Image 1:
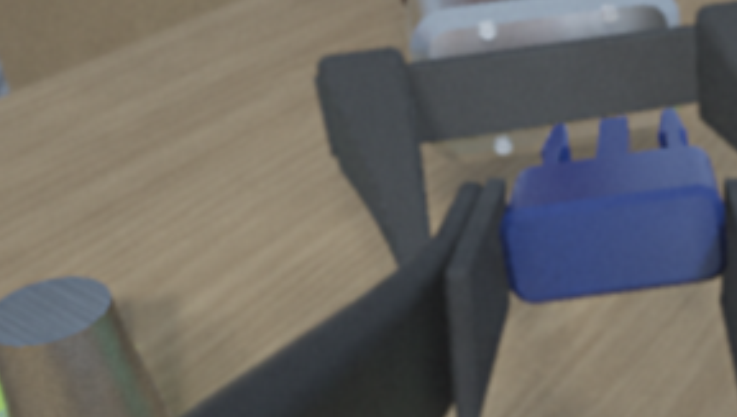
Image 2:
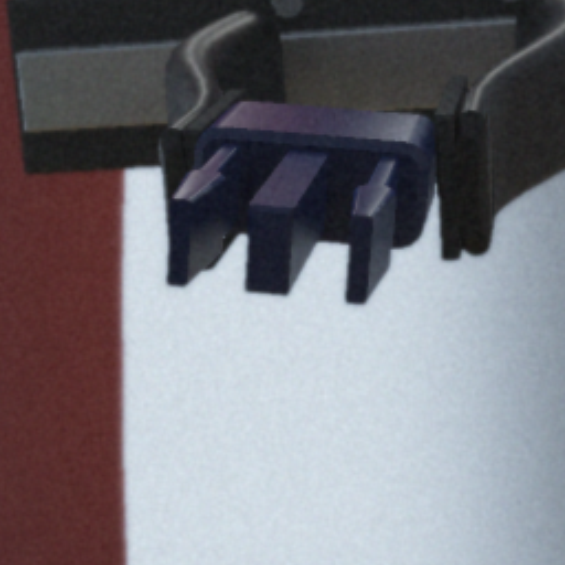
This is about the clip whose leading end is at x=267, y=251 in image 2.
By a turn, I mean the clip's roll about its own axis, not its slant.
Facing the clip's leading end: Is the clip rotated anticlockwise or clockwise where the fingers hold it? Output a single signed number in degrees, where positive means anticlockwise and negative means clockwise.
-8
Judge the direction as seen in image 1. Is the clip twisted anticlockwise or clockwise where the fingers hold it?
Anticlockwise
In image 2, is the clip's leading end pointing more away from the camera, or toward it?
Toward
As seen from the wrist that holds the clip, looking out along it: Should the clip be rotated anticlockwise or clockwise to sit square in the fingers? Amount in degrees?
8° clockwise
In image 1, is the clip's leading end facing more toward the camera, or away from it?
Away
